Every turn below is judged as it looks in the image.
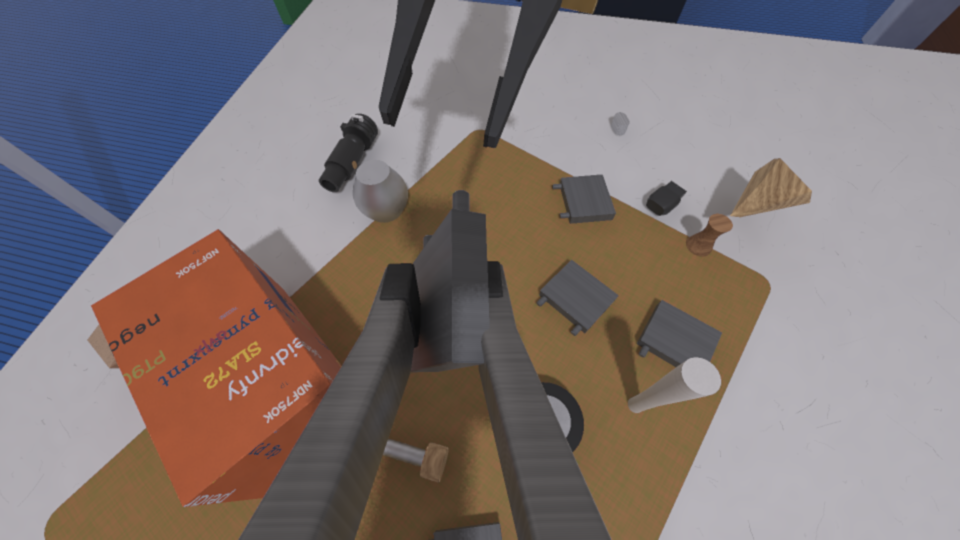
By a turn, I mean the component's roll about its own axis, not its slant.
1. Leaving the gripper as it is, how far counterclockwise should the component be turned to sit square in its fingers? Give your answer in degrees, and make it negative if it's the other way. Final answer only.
22

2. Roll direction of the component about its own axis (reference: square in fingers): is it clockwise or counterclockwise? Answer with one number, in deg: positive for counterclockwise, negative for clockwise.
-22

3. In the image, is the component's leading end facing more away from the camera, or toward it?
away
